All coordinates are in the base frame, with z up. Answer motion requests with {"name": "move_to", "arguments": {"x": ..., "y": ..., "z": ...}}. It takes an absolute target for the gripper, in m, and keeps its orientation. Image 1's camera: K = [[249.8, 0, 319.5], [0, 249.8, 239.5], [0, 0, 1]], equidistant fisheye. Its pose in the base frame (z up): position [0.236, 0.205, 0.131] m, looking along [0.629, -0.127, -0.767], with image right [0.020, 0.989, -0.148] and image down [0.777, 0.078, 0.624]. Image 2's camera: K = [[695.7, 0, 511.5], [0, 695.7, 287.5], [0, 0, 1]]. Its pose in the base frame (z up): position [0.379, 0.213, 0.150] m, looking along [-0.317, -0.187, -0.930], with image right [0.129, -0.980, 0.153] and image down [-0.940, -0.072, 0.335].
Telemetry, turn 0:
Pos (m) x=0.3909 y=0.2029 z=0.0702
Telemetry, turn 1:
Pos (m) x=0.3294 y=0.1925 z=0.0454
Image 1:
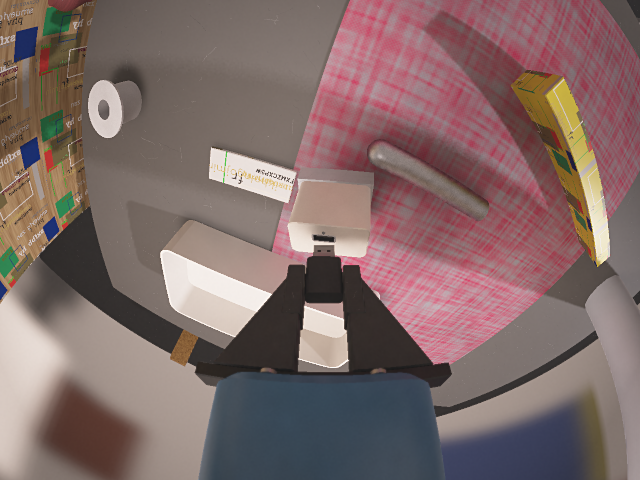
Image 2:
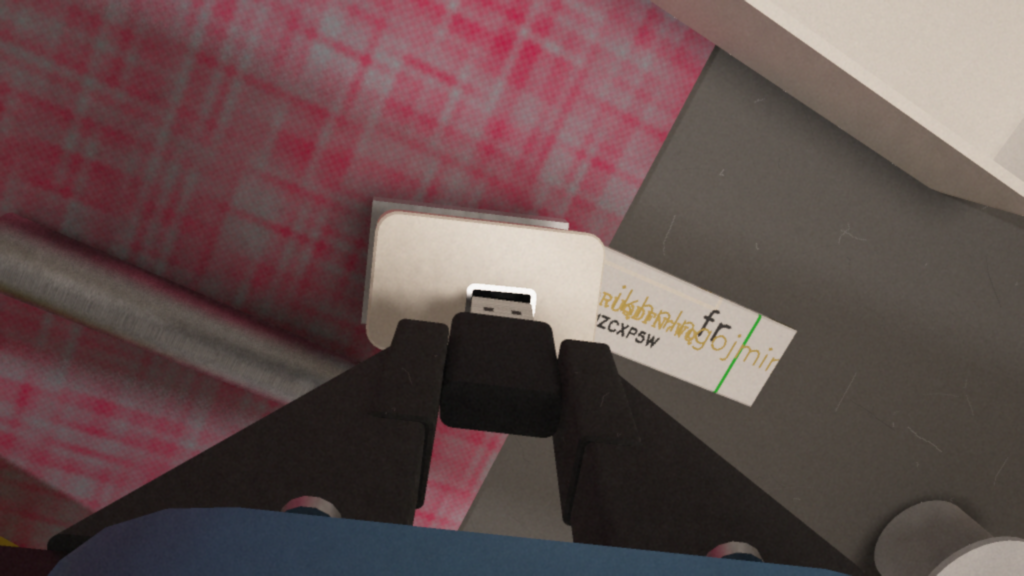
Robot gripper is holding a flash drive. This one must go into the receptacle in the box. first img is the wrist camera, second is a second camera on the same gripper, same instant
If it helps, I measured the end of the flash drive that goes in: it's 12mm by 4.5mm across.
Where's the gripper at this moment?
x=0.3294 y=0.1925 z=0.0454
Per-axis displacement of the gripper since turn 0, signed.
x=-0.0615 y=-0.0104 z=-0.0248
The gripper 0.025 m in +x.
{"name": "move_to", "arguments": {"x": 0.3544, "y": 0.1925, "z": 0.0454}}
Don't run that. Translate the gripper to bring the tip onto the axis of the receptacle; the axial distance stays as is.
{"name": "move_to", "arguments": {"x": 0.3298, "y": 0.1913, "z": 0.0453}}
